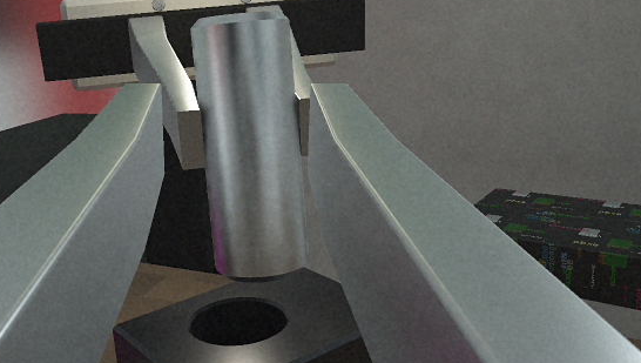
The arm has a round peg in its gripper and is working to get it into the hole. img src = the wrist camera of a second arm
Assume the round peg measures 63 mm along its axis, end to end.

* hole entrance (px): x=238, y=319

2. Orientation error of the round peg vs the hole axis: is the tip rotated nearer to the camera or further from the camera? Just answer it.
nearer

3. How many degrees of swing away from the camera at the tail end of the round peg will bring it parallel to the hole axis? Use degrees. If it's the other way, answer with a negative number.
-5
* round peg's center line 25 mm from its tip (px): x=253, y=171
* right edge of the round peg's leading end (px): x=301, y=265
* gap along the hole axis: 10 mm
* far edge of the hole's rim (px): x=237, y=298
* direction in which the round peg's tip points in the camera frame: [0.10, 0.99, 0.14]

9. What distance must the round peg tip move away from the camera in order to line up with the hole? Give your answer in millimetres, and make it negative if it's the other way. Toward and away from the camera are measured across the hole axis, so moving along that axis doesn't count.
-5
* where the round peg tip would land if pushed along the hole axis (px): x=266, y=307
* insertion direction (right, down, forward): [0.09, 0.97, 0.23]
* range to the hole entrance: 17.6 cm

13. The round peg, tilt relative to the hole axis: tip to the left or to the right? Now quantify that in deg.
right, 1°

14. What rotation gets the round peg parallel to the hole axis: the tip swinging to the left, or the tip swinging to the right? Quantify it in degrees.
left, 1°
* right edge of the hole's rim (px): x=286, y=315
